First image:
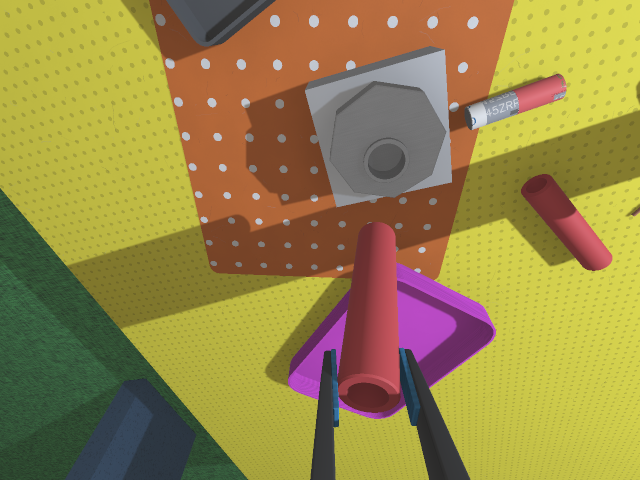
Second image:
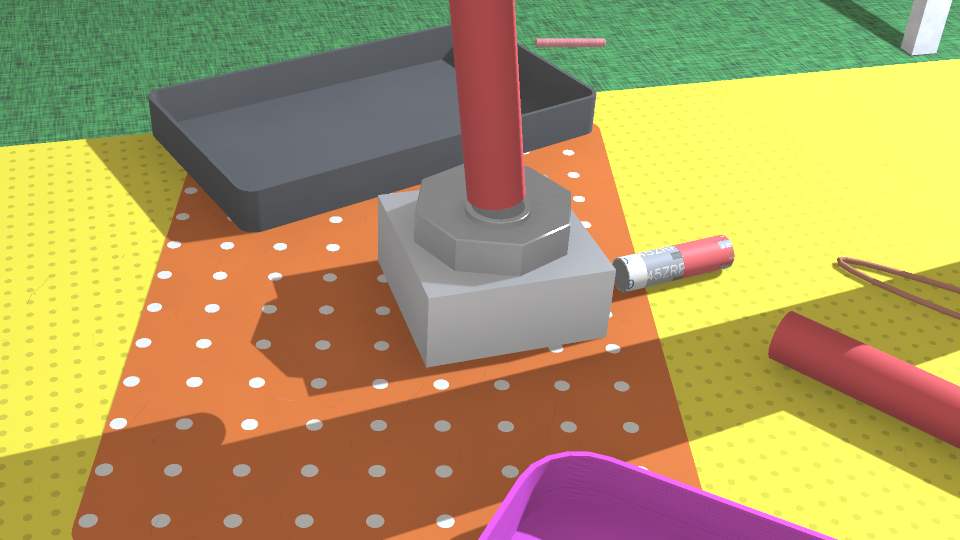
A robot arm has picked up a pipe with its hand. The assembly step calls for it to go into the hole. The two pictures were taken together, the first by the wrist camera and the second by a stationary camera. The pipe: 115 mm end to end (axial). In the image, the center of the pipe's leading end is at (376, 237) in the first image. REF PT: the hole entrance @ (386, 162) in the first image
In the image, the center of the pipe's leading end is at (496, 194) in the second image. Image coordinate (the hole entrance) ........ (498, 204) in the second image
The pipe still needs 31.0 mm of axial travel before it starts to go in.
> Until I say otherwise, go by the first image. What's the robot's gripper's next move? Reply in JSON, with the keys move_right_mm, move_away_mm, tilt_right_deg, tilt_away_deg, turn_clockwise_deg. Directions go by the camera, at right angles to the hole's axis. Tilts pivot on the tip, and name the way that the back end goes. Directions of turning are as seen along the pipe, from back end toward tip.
{"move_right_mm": 18.4, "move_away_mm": -38.7, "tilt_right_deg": 7, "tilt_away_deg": 3, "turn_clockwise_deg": 0}
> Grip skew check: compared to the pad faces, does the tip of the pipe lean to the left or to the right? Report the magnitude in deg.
right, 10°
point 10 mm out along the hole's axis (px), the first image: (388, 167)
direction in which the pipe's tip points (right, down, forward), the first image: [0.17, -0.54, 0.82]
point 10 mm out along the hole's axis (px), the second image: (499, 186)
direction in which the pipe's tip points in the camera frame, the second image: [0.07, 0.82, 0.57]
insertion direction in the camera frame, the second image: [-0.05, 0.82, 0.57]
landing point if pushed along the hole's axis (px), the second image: (491, 254)
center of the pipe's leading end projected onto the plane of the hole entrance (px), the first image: (372, 215)
